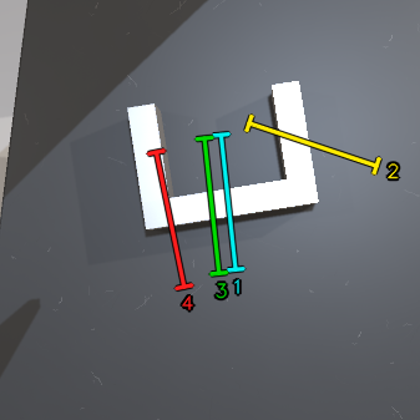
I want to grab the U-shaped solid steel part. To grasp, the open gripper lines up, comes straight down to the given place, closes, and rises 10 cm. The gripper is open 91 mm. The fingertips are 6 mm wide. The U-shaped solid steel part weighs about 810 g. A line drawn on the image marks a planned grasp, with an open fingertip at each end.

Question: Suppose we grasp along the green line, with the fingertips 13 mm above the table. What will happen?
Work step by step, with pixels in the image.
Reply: Open fingertips: (204, 138) and (219, 273)
Way in: clear.
The fingers overlap it by 12 mm from their tips.
Width at the pads: 17 mm
Once gripped, the pads press on it head-on.
Weight: about 810 g
Center of mass: (226, 172), 25 mm horizontally from the middle of where it's gripped
The pads can hold that.
Answer: It's held firmly, and lifts cleanly.
